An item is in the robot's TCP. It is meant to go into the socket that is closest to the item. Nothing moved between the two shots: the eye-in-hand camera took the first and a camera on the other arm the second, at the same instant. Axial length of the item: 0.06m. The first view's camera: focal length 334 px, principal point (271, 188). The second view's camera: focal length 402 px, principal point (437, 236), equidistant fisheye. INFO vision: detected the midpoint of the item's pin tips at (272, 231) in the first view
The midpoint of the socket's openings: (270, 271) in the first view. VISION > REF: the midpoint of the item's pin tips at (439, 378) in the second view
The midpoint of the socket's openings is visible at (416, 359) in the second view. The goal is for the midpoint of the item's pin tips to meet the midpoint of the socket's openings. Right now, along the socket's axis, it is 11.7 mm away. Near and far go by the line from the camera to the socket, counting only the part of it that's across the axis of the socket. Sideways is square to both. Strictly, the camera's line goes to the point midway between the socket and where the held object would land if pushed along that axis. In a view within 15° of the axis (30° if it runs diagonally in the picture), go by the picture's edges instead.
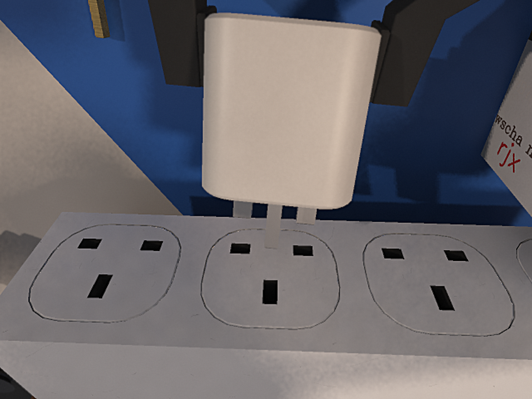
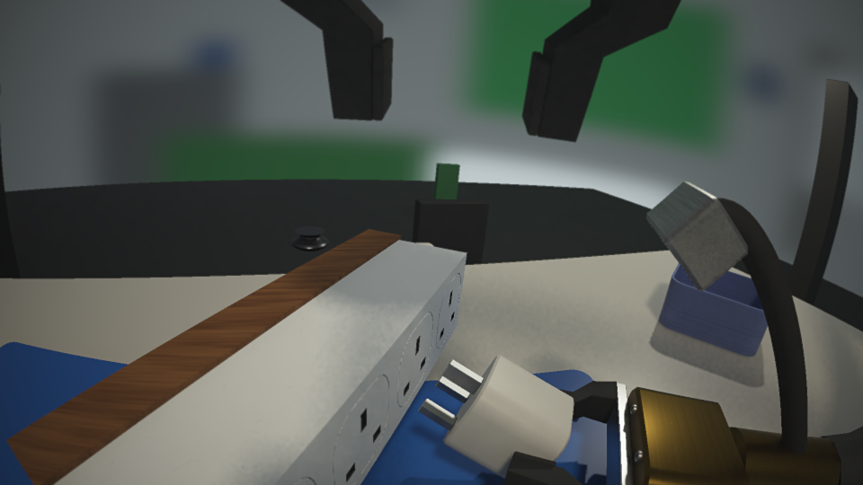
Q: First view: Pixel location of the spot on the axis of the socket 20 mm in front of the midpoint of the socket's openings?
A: (271, 229)
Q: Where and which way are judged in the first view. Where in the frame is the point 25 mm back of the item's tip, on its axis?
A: (279, 156)
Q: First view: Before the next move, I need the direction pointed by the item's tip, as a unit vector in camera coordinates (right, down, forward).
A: [-0.09, 0.94, 0.33]
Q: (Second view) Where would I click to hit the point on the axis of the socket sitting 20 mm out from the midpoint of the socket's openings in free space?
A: (459, 370)
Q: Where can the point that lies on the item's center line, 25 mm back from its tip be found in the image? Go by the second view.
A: (485, 406)
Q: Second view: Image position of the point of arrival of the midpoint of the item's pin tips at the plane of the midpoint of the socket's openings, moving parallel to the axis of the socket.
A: (415, 371)
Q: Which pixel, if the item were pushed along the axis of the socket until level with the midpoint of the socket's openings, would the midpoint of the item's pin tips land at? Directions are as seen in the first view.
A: (271, 254)
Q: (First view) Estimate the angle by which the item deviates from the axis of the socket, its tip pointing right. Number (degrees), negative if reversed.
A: -4
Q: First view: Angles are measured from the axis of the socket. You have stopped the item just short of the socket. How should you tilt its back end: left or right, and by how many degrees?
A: Left, 4°
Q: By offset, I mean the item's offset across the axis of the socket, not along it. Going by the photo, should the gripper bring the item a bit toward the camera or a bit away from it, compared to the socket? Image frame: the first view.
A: A bit toward the camera, 7.1 mm.
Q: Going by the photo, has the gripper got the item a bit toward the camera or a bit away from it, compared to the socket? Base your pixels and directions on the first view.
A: A bit away from the camera, 7.1 mm.
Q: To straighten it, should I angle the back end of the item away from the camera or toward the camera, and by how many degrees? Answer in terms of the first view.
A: Toward the camera, 20 degrees
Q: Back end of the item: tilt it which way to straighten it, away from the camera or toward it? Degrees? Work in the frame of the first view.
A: Toward the camera, 20°
